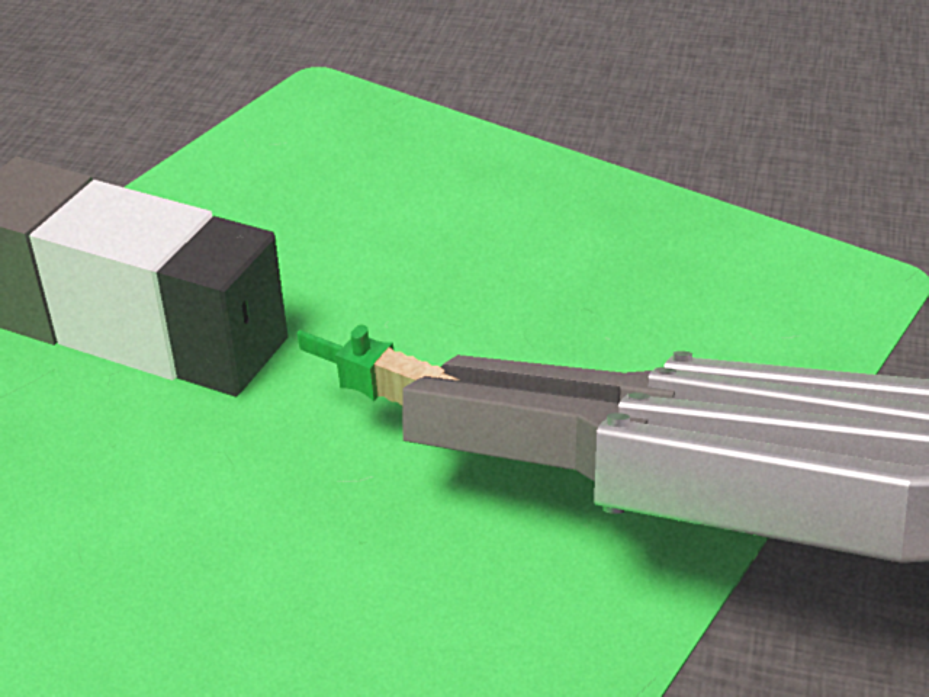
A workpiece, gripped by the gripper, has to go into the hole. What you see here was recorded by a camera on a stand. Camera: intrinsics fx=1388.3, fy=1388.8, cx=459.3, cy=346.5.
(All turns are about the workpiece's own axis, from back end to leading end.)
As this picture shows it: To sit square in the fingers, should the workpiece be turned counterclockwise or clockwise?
clockwise
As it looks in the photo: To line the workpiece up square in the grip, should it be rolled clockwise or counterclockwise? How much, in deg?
clockwise, 27°
